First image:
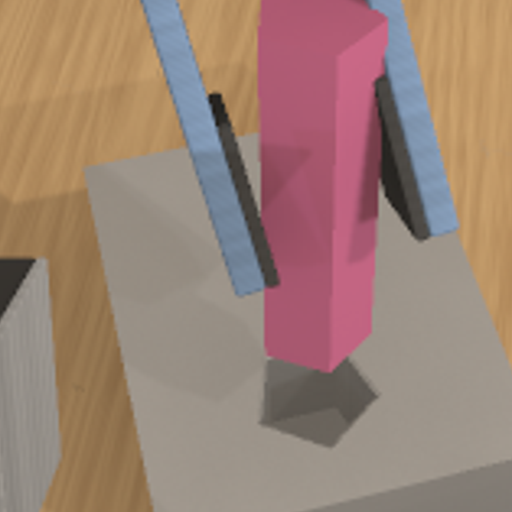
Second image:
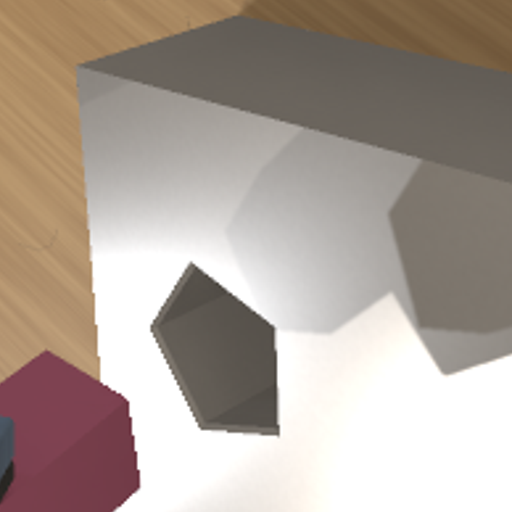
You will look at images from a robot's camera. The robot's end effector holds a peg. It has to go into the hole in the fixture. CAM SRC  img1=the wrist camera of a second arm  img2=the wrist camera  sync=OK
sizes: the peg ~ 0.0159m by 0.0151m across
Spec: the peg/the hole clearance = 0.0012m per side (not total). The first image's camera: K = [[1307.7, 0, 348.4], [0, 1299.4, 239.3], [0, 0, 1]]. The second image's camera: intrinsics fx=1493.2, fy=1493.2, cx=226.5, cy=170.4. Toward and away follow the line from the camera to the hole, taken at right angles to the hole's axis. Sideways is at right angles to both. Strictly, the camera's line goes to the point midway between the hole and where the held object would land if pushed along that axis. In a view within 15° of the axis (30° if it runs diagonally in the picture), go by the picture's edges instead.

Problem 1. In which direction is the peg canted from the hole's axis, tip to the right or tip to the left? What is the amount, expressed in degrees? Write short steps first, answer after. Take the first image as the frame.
Tip at (313, 331)
50 mm back along its center line: (317, 49)
If it were straight, that would be at (309, 105)
The difference has a component of 8.4 px to the right
At about 8.53 px/mm, that's 8.4 / 8.53 = 1.0 mm
Its rear end leans asin(1.0 / 50) = 1° that way, so its tip points to the left
Answer: left, 1 deg
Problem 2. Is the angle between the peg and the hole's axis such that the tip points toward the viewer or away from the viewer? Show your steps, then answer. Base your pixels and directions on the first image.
Tip at (313, 331)
50 mm back along its center line: (317, 49)
If it were straight, that would be at (309, 105)
The difference has a component of 61.4 px away from the viewer
At about 6.27 px/mm, that's 61.4 / 6.27 = 9.8 mm
Its rear end leans asin(9.8 / 50) = 11° that way, so its tip points toward the viewer
Answer: toward
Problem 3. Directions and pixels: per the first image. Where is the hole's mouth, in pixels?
(314, 391)
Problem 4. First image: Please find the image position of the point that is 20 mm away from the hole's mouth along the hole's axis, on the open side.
(313, 324)
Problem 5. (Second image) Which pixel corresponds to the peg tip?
(79, 426)
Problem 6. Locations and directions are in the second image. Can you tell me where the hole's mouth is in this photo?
(217, 356)
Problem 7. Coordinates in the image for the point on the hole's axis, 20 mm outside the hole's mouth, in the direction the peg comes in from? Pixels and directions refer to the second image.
(70, 433)
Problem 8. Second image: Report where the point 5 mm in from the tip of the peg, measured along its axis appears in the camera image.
(45, 453)
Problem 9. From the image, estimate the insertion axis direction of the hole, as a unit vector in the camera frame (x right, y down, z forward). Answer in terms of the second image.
[0.70, -0.28, 0.66]
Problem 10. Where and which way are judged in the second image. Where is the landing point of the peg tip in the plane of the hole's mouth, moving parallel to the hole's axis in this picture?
(215, 355)
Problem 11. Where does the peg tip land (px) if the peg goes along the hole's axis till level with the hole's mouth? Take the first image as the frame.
(314, 392)
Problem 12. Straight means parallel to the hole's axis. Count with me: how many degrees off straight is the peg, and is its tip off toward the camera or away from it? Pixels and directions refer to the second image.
6 degrees, away from the camera.
